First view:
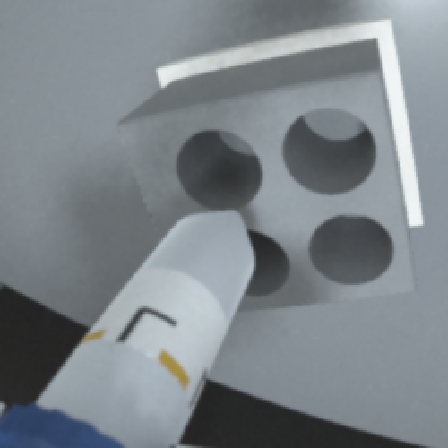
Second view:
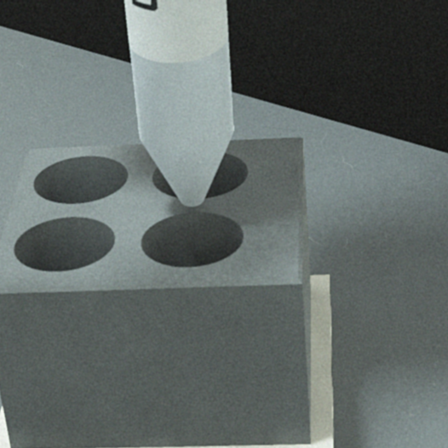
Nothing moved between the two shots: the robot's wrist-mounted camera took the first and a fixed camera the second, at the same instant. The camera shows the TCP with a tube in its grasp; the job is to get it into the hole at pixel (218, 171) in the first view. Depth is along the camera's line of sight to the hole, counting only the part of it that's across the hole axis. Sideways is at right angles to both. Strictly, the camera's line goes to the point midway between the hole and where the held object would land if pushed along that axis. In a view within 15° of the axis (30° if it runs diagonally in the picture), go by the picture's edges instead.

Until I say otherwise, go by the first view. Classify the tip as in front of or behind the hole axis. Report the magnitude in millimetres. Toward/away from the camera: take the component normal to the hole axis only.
11 mm behind

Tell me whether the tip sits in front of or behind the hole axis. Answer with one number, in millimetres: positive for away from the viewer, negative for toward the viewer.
11

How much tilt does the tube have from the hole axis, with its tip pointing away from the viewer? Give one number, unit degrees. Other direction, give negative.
2.8

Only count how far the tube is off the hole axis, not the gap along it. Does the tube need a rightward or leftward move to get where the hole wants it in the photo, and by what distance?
Leftward, 11 mm
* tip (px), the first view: (232, 219)
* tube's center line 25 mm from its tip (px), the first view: (207, 258)
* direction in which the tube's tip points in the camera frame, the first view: [0.08, -0.36, 0.93]
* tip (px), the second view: (192, 200)
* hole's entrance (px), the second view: (192, 239)
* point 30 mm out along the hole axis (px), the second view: (182, 141)
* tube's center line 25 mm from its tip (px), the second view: (185, 124)
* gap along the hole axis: 3 mm
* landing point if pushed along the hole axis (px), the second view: (193, 209)
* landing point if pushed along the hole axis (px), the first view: (234, 214)

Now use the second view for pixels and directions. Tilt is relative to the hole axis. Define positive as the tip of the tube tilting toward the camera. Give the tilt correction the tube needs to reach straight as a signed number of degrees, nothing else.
4.9

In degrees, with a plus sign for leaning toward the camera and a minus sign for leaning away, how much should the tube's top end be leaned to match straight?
-4.9°
